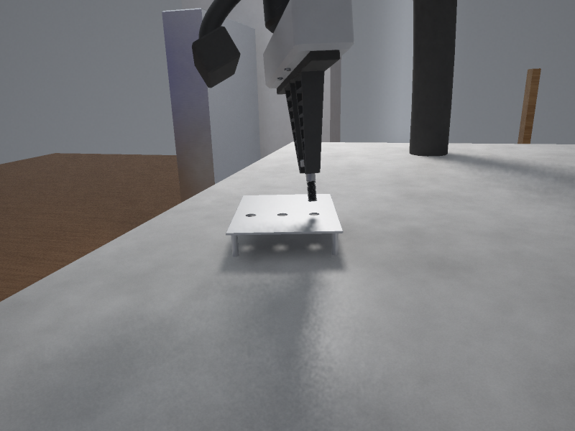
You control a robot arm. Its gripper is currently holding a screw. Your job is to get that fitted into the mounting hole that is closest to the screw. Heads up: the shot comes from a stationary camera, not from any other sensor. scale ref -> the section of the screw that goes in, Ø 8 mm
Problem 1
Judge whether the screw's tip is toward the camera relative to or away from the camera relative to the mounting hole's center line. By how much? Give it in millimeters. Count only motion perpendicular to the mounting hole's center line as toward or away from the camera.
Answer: Can't tell exactly from this view: somewhere between 10.0 mm toward and 2.0 mm away. A closer look or another angle would help.

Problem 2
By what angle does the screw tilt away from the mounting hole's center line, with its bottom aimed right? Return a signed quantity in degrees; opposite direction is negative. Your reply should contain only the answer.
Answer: 4

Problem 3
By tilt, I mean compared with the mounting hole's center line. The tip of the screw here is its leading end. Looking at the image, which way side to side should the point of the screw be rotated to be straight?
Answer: Left

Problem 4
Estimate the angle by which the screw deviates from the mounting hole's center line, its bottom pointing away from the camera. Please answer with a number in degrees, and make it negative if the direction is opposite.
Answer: -9

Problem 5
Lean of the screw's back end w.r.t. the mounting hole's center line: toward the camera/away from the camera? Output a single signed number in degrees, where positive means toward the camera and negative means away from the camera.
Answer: -9

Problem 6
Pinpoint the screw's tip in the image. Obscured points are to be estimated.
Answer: (312, 201)

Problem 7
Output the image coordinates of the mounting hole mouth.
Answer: (314, 214)

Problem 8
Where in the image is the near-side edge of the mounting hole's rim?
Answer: (314, 215)

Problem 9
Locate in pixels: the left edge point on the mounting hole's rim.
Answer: (308, 214)

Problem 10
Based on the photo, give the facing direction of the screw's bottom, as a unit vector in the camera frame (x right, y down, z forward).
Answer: [0.08, 0.99, 0.14]

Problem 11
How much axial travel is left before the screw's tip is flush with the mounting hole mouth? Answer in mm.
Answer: 11.3 mm

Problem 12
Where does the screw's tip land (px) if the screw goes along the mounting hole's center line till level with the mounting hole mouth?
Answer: (312, 214)

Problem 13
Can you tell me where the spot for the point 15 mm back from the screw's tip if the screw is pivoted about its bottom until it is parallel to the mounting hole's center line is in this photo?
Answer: (312, 183)

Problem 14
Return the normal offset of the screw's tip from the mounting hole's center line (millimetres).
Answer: 1.3
